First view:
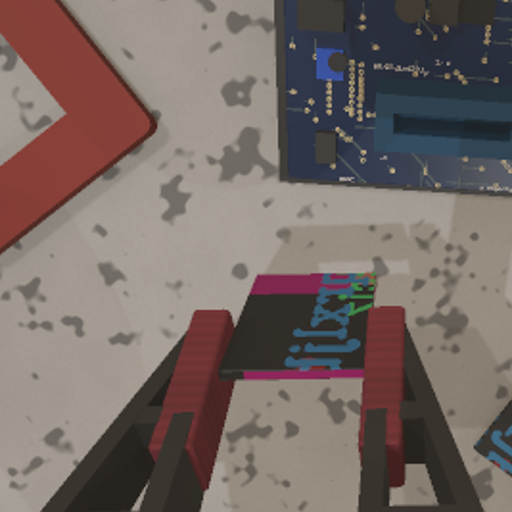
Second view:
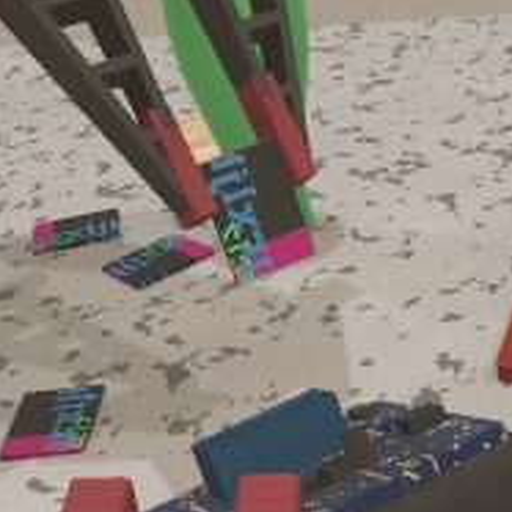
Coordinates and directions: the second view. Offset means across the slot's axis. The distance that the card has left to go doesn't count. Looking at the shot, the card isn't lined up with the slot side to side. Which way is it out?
Right
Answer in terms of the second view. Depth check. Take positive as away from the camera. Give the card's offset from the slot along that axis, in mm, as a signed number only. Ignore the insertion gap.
+32
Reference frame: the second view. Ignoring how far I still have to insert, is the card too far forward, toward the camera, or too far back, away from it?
It's too far back.
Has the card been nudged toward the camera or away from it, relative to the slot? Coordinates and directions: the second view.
Away from it
